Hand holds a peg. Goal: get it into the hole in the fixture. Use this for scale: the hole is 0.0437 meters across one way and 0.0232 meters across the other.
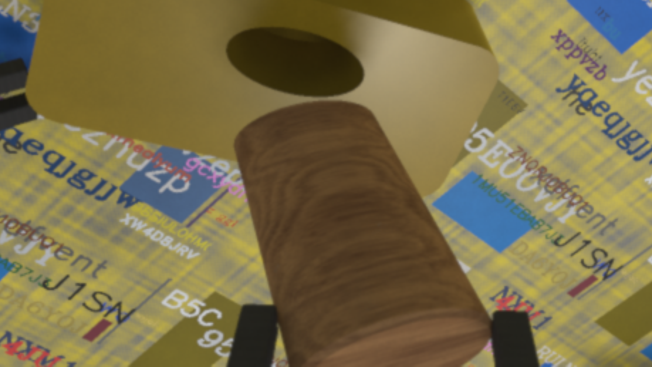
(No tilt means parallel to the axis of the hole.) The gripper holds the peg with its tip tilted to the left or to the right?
The tip is tilted to the left.
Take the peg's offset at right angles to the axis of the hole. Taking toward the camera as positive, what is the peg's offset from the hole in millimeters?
-8.6 mm
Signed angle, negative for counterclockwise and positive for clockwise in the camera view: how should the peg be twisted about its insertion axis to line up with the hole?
19°
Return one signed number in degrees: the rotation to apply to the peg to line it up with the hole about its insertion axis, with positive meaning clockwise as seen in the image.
19
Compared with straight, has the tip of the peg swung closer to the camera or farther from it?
farther
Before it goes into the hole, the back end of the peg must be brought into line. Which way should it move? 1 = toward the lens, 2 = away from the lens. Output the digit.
2
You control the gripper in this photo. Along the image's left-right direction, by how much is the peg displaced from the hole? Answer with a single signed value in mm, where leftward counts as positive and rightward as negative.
-2.2 mm
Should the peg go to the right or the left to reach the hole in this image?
The left
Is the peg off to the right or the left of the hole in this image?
The right
